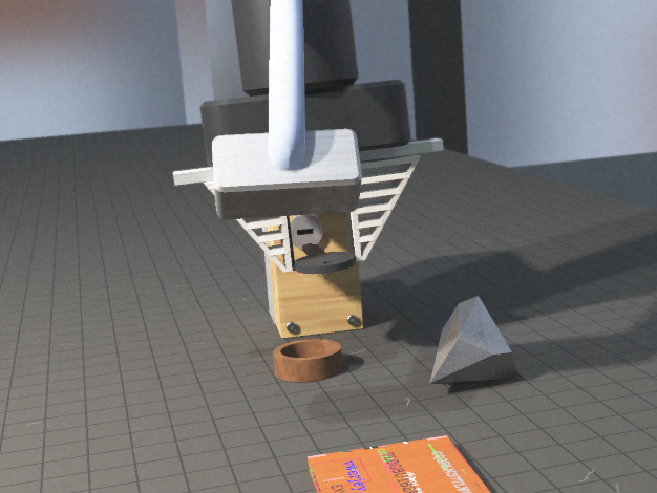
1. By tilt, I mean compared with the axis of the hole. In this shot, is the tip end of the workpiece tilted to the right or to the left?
It's tilted to the left.

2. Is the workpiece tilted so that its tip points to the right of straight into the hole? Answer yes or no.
no

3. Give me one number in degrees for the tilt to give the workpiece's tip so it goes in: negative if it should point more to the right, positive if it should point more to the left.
-2°

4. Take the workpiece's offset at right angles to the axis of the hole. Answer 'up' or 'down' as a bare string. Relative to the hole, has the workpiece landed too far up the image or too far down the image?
down

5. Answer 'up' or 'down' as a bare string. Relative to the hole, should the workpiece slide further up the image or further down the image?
up

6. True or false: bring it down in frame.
False
